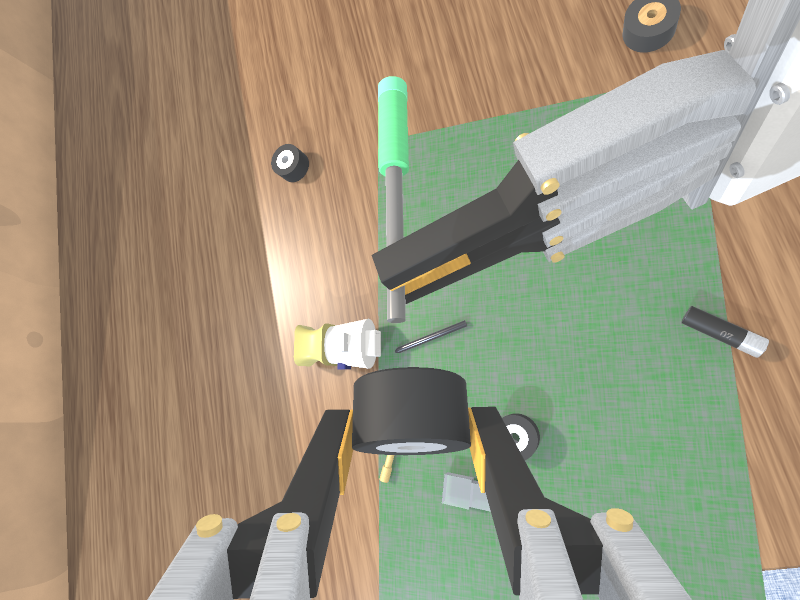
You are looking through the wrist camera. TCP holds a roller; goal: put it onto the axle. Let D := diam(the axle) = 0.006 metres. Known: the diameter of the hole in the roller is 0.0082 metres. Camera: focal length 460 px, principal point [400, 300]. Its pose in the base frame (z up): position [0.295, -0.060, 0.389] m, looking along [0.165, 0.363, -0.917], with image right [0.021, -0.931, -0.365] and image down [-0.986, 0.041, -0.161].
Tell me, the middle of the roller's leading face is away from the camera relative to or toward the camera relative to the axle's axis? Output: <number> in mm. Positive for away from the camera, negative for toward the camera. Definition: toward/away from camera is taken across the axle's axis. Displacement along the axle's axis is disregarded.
0.1

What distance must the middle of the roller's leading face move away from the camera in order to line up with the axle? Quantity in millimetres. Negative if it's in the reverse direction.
-0.1

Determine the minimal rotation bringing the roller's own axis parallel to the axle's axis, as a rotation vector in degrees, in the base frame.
[0, -6, -2]

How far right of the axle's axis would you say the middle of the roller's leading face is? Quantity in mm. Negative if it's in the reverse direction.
3.8

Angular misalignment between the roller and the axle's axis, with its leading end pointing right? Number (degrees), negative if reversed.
0

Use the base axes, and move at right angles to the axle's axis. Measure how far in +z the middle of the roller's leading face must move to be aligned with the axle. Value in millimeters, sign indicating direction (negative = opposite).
1.5

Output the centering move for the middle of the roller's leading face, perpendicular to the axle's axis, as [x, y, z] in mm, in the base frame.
[-0.1, 3.5, 1.5]

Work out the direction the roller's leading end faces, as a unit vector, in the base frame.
[0.96, 0.13, -0.24]

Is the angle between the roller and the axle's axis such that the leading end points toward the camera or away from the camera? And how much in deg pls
away, 7°

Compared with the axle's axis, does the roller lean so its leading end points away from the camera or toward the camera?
away
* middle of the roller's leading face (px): [409, 382]
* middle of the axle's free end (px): [396, 320]
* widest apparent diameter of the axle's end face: 19 px
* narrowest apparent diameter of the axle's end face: 5 px
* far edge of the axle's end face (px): [396, 323]
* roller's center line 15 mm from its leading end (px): [410, 432]
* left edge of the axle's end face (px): [387, 320]
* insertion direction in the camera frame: [-0.02, -0.95, 0.32]
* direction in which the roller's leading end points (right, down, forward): [-0.01, -0.90, 0.43]
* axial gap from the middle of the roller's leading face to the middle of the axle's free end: 20.1 mm
